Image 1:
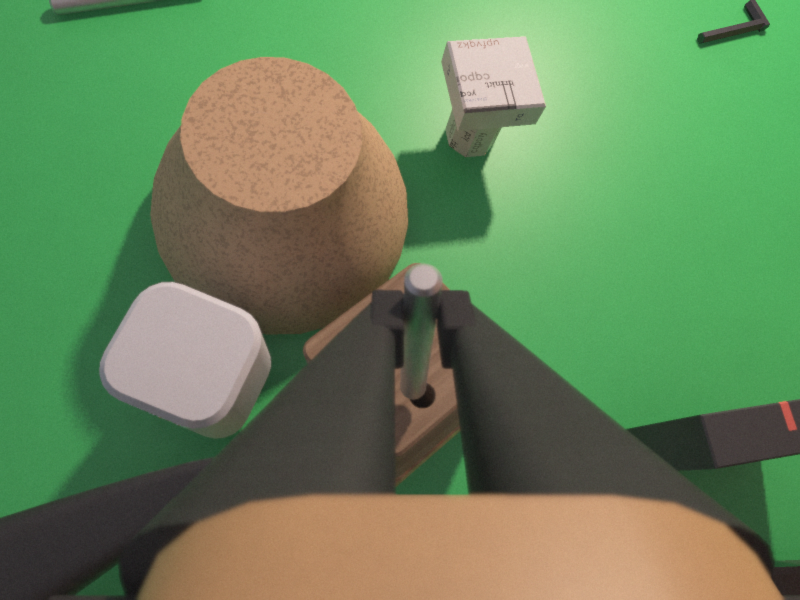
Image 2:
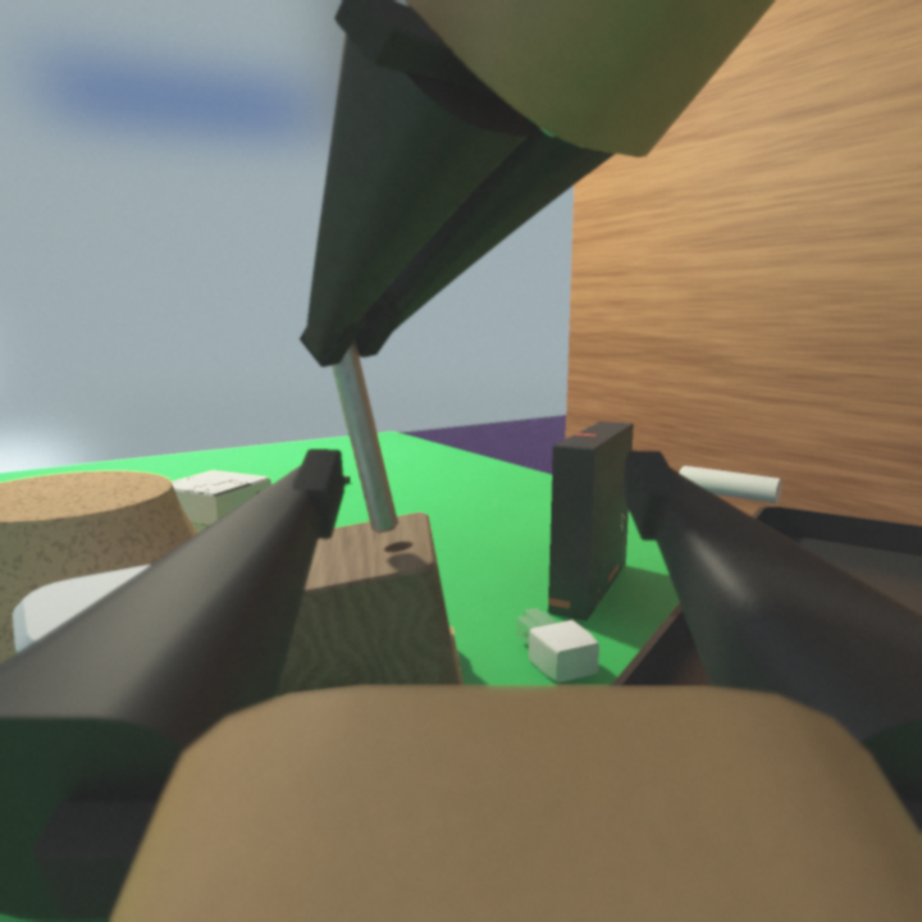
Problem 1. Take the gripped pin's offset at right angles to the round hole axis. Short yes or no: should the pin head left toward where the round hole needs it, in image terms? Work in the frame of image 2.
No

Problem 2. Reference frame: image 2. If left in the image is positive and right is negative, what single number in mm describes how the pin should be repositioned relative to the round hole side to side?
-2.6 mm

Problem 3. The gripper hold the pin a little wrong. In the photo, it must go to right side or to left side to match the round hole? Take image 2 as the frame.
Right side

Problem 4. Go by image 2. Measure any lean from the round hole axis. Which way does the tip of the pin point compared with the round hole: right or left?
Right

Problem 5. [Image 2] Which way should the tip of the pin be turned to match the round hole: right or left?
Left

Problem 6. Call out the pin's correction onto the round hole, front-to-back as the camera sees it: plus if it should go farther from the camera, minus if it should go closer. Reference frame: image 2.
+2.0 mm

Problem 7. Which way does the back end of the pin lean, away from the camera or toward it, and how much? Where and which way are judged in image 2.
Away from the camera, 2 degrees.

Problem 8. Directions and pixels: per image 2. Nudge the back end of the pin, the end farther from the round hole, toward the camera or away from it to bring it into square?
Toward the camera
